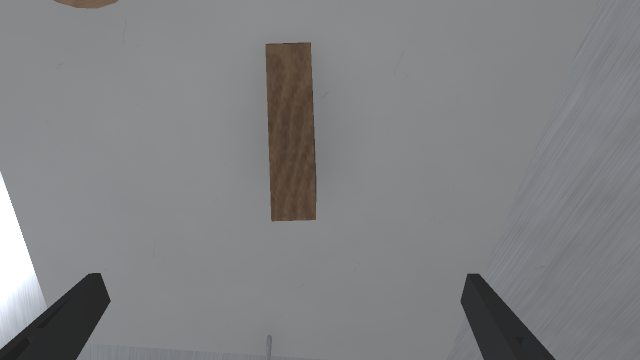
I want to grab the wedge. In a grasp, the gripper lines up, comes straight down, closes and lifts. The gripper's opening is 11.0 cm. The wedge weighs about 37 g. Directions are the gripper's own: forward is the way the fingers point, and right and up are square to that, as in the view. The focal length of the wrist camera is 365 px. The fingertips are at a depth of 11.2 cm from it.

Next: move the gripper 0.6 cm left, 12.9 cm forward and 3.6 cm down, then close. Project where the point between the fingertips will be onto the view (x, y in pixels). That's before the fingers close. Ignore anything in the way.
(294, 185)

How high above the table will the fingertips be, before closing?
1.3 cm

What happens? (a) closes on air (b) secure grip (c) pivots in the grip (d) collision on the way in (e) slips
b

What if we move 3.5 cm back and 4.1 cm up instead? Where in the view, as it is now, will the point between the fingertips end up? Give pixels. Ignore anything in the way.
(259, 260)

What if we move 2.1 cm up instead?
(282, 232)

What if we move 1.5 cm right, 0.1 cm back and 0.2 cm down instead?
(334, 293)

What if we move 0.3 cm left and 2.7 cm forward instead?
(283, 235)

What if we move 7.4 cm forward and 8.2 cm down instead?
(300, 299)

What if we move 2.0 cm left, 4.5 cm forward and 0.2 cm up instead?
(246, 205)

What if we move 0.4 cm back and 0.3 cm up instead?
(283, 290)
